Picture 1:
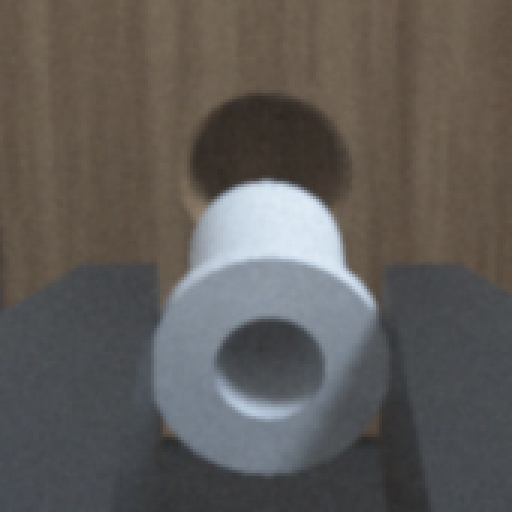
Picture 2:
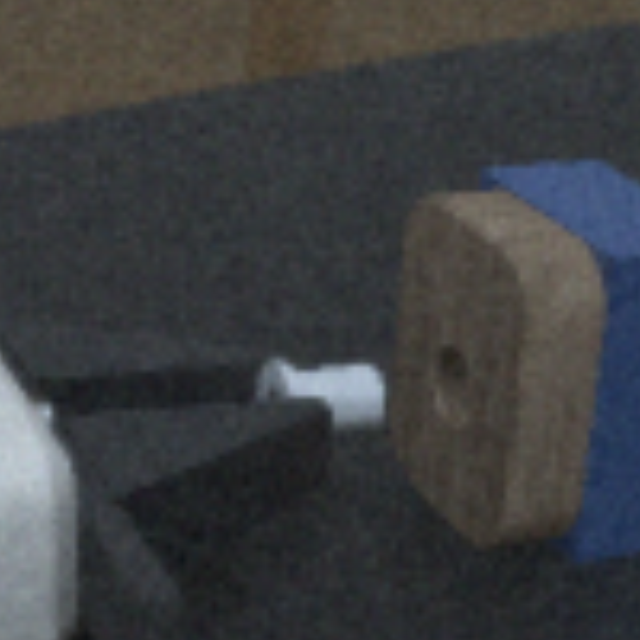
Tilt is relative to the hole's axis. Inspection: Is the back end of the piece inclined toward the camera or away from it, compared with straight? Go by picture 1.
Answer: The back end is inclined 2° toward the camera.
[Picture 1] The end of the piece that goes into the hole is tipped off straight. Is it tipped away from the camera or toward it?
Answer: away
